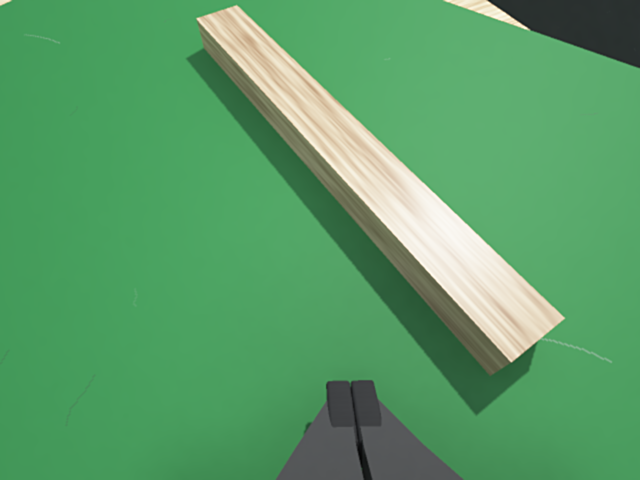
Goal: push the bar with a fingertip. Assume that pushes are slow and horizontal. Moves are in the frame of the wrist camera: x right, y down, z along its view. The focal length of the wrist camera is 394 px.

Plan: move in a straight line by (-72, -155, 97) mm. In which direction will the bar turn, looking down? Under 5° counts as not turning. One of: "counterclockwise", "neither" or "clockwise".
neither

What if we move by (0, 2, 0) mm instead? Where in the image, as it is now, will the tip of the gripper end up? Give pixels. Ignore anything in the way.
(349, 399)

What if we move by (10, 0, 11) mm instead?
(378, 378)
